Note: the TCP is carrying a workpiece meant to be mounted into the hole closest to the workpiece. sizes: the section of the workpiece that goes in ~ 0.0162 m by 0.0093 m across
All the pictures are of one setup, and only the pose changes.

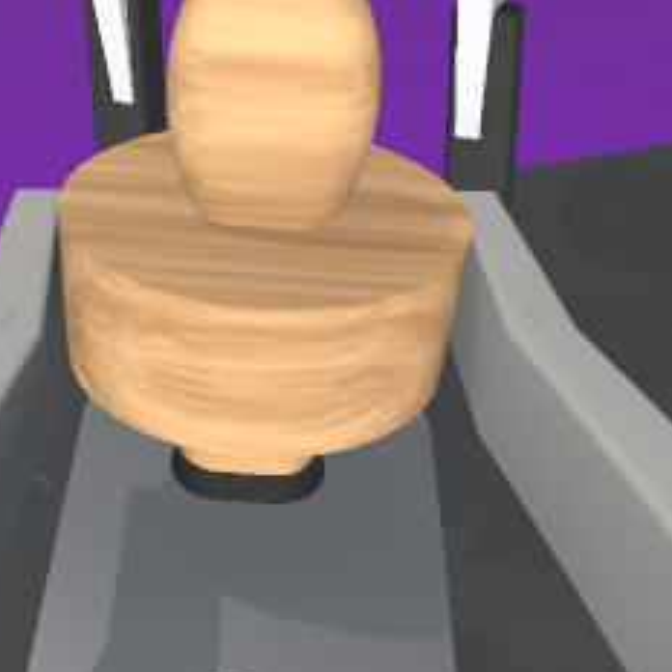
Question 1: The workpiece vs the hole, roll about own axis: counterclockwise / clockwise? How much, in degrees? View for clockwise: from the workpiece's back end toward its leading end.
1 degree clockwise
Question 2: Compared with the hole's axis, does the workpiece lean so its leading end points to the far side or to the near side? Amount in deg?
0 degrees
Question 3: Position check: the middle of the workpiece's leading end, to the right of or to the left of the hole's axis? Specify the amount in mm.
0 mm
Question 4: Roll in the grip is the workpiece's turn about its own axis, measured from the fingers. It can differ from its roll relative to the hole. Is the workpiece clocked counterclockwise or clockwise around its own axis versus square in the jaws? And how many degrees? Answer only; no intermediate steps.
6 degrees clockwise
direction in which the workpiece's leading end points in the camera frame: [0.00, 0.81, 0.59]

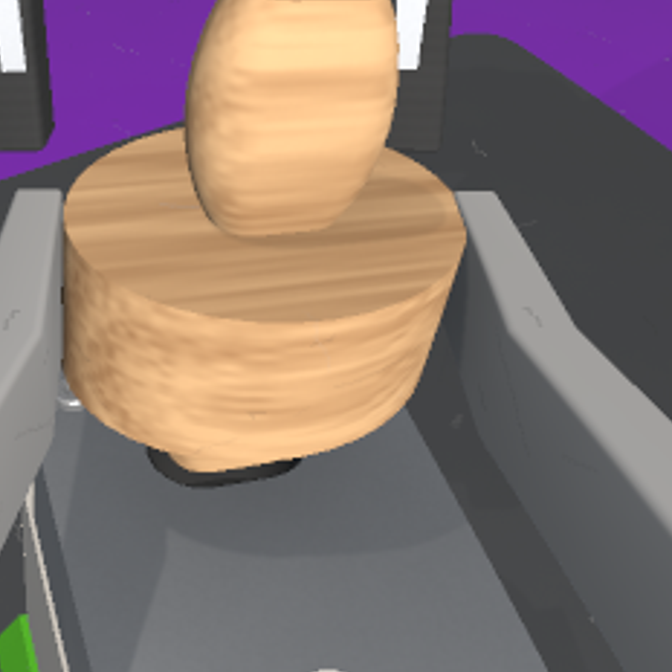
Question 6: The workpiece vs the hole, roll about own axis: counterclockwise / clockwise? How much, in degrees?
0 degrees
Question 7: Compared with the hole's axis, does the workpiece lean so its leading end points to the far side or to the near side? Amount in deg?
0 degrees
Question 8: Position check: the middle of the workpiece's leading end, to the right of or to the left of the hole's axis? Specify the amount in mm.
0 mm
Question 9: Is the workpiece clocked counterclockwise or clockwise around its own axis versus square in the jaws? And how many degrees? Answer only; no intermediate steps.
15 degrees counterclockwise
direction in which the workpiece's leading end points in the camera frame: [-0.08, 0.78, 0.62]

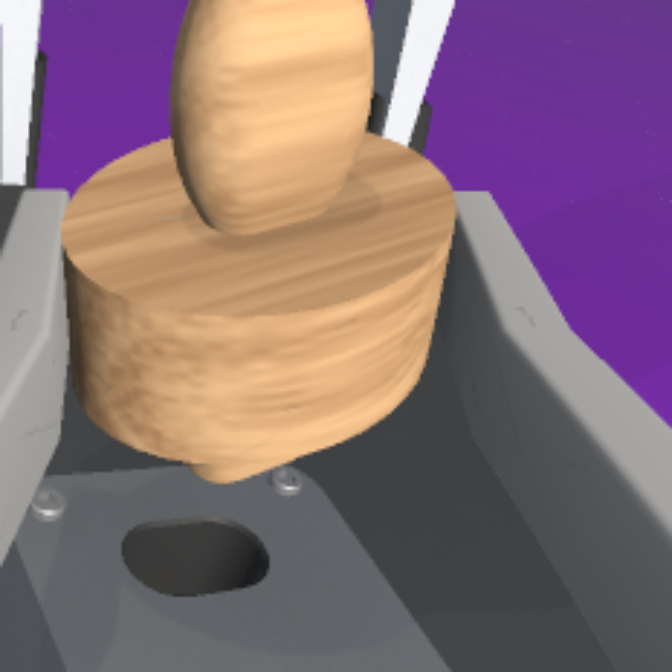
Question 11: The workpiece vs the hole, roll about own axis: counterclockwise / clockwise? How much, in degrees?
3 degrees counterclockwise
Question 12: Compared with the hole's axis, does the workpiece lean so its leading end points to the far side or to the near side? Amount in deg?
12 degrees to the far side
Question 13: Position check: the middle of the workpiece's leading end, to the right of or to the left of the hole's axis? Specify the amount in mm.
1 mm right
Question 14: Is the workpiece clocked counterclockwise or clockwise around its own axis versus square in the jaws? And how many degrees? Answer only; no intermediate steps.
25 degrees counterclockwise
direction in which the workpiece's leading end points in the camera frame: [0.00, 0.81, 0.59]
